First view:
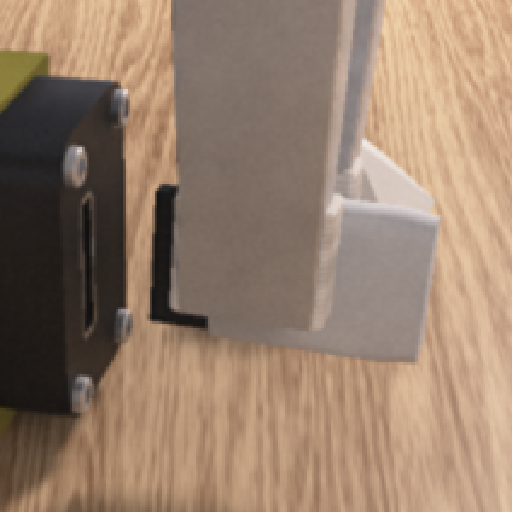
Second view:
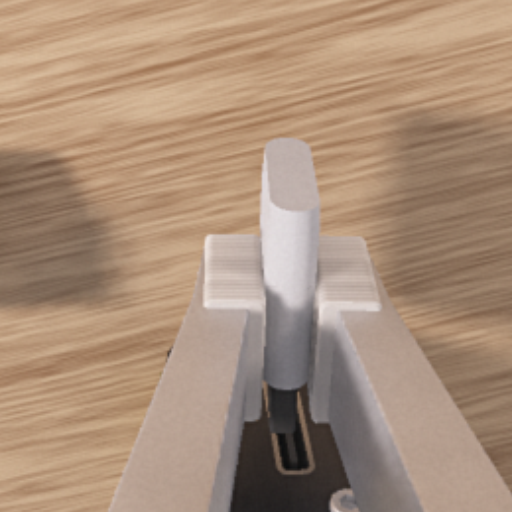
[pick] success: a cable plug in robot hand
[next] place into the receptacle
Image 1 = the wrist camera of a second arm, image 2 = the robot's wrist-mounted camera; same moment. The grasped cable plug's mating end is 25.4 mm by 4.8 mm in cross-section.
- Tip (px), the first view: (155, 253)
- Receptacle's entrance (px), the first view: (87, 266)
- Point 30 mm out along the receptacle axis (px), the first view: (248, 285)
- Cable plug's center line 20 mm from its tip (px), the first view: (263, 268)
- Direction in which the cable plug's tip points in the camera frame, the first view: [-0.94, -0.19, 0.29]
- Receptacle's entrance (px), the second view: (287, 421)
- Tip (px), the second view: (278, 387)
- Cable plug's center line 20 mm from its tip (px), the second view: (283, 305)
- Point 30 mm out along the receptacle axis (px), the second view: (292, 305)
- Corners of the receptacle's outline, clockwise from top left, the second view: (265, 377), (290, 376), (310, 469), (282, 471)
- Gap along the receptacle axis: 12.1 mm
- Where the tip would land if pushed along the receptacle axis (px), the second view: (276, 431)
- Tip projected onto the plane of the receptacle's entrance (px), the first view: (91, 246)
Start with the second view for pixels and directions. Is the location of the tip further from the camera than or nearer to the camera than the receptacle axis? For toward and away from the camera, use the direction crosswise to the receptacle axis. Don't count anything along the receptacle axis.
Nearer
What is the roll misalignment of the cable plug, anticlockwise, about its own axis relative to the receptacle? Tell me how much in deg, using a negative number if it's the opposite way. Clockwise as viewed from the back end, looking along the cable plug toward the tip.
-4.6
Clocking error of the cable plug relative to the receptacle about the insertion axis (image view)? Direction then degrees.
CW 4.6 deg
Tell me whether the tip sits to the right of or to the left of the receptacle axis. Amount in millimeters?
2.0 mm left
